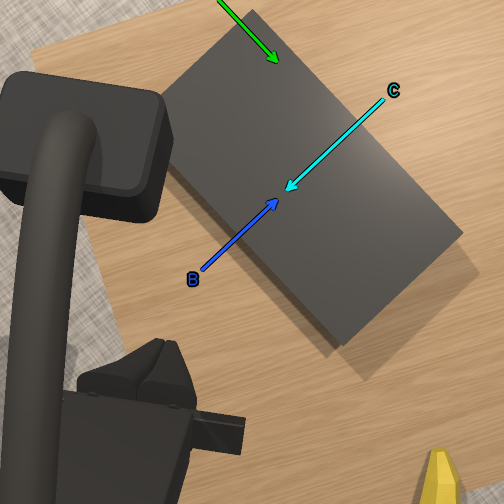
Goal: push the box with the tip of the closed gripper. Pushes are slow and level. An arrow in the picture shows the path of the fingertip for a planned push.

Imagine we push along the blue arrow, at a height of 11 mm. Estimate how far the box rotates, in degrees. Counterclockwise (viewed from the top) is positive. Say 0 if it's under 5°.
0
